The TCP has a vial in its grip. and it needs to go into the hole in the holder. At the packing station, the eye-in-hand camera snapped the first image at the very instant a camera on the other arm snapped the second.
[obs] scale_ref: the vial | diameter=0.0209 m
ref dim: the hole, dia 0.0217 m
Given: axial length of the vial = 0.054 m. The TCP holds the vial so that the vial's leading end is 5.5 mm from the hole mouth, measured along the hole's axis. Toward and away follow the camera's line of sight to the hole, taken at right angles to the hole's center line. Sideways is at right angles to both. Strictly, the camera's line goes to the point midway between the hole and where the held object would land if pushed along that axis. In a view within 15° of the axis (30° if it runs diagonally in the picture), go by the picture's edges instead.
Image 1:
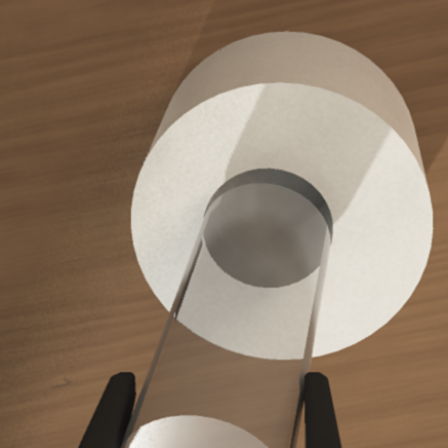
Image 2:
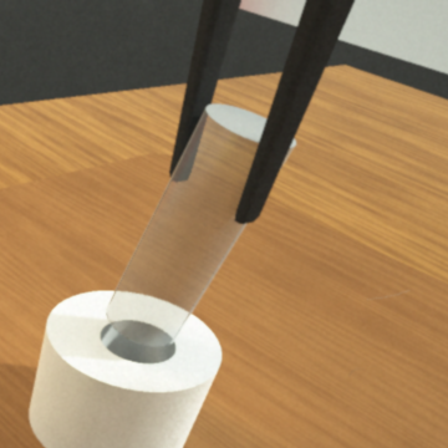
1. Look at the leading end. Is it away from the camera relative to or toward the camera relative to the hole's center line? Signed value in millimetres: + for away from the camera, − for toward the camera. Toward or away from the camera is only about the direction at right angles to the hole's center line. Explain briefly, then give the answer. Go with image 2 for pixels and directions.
Image 2: leading end at [139, 325], hole at [137, 341]
Image 1: leading end at [266, 236], hole at [268, 229]
Let g be the gap along the axis, d the offset away from image 2's camera, and s the offset to the right in image 2
s ≈ -1.0 mm
In image 2 it looks 4.2 mm out along the axis: 0.85 g + 0.53 d = 4.2
In image 1 it looks -0.1 mm across the axis (right is positive): 0.81 d - 0.58 s = -0.1
Solving: g = 5.5 mm, d = -0.8 mm
Answer: -0.8

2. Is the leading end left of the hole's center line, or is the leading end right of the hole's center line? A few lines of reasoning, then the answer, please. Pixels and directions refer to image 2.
Leading end at [139, 325], hole at [137, 341]
Gap along the axis ≈ 5.5 mm
Pushed straight in, it lands at [134, 341]
Its miss has a component of 3.4 px left
Scale that way ≈ 3.58 px/mm
Offset = 3.4 / 3.58 = 0.9 mm
Answer: Left

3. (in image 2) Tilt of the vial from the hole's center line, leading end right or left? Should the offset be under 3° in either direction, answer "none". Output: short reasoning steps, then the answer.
Leading end at [139, 325]
50 mm back along its center line: [240, 143]
If it were straight, that would be at [201, 133]
The difference has a component of 40.4 px right
At about 4.65 px/mm, that's 40.4 / 4.65 = 8.7 mm
Its tail end leans asin(8.7 / 50) = 10° that way, so its leading end points left
Answer: Left
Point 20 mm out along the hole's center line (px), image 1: [261, 284]
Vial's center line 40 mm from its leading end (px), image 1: [222, 404]
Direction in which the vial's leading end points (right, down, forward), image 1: [0.12, -0.49, 0.86]
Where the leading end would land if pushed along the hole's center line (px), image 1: [268, 222]
